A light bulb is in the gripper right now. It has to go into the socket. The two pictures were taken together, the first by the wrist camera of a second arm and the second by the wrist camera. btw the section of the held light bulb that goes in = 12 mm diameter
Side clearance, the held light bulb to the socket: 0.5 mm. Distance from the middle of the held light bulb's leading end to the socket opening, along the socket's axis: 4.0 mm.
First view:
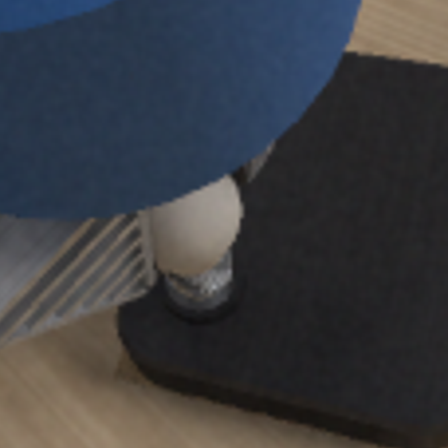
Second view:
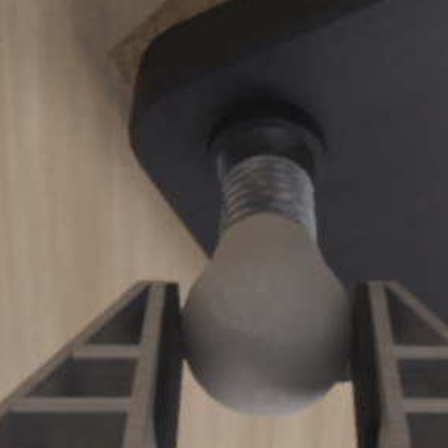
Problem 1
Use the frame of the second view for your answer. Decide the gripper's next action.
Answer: It's lined up and straight, so guide it straight in.
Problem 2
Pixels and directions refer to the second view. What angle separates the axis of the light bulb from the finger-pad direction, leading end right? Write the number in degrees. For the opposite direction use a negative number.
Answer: 0
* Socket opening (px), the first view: (200, 275)
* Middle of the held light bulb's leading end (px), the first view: (199, 268)
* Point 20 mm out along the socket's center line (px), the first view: (184, 232)
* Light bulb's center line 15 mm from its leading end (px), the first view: (187, 235)
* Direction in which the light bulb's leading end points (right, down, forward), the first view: [0.25, 0.43, 0.87]
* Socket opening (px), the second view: (266, 168)
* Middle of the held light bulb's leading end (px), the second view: (267, 190)
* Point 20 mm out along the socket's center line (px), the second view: (266, 274)
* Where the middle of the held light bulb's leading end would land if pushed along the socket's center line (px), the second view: (267, 170)
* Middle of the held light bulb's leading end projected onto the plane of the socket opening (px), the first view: (202, 276)
